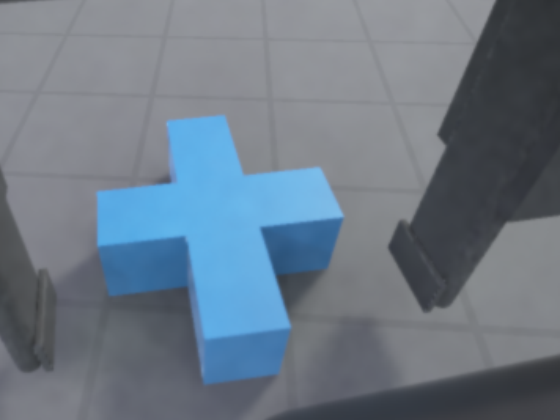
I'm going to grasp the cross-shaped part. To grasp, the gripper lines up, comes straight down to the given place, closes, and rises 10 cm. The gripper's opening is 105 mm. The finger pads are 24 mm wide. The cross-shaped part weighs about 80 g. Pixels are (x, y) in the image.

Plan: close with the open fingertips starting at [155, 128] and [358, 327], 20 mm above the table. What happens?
It's held firmly, and lifts cleanly.
